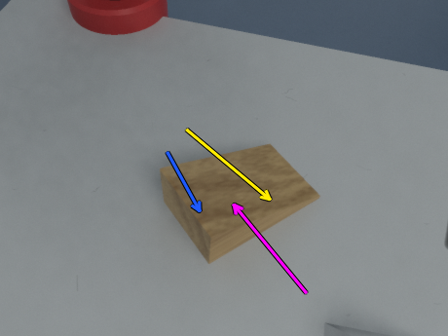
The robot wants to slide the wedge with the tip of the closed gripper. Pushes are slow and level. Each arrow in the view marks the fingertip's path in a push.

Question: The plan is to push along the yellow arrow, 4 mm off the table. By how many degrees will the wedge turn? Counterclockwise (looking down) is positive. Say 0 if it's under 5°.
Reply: -48
